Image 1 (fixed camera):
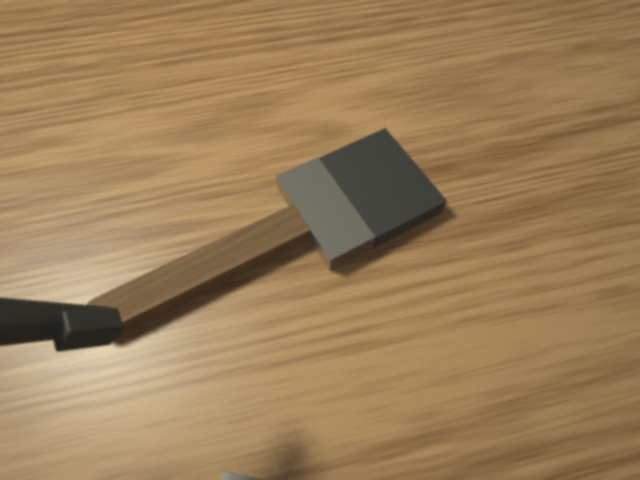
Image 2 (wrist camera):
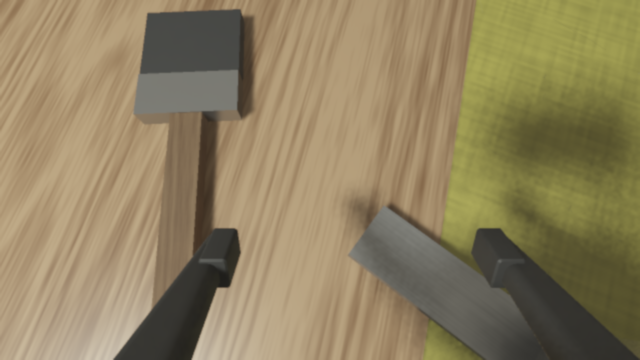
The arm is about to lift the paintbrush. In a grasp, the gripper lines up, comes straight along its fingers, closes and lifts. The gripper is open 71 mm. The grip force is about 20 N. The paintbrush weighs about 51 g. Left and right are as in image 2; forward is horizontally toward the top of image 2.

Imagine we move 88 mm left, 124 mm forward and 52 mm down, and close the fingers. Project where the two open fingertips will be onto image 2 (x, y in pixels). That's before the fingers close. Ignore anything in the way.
(119, 28) and (246, 27)

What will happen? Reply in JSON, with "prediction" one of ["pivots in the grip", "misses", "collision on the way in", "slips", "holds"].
{"prediction": "misses"}

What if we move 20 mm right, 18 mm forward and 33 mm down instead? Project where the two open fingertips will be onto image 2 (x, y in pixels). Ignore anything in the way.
(309, 205) and (482, 205)

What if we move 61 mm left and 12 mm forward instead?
(50, 204) and (274, 203)

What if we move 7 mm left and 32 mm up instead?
(173, 222) and (499, 222)
